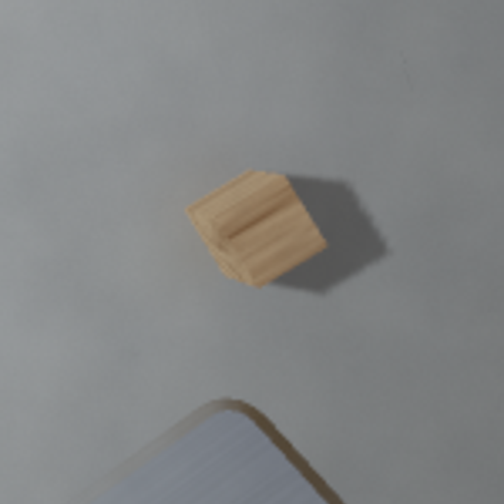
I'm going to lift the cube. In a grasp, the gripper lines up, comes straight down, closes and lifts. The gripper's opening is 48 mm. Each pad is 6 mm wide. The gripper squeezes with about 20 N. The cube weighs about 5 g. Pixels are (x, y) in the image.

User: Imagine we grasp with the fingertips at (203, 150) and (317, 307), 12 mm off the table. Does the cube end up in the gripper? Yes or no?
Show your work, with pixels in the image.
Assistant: Way in: clear.
The fingers overlap it by 8 mm from their tips.
Width at the pads: 20 mm
Once gripped, the pads press on it head-on.
Weight: about 5 g
Center of mass: (253, 227), 1 mm horizontally from the middle of where it's gripped
The pads can hold that.
Answer: Yes
